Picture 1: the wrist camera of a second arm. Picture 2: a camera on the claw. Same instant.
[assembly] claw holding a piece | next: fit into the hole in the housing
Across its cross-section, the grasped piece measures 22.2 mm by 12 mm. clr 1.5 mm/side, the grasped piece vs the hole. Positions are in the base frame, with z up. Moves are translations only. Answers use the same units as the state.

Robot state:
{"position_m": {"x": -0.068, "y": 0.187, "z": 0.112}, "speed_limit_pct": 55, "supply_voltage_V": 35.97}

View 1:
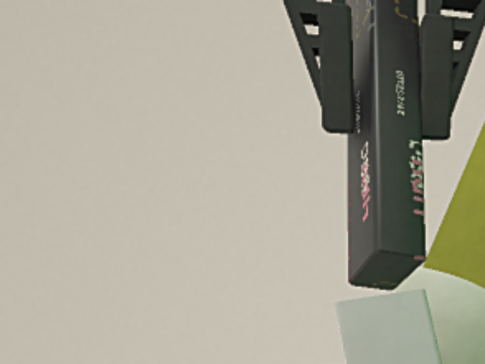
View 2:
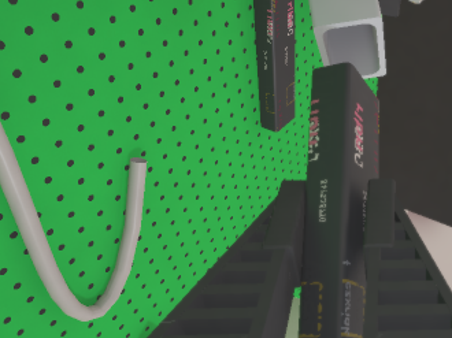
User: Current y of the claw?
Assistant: 0.187 m
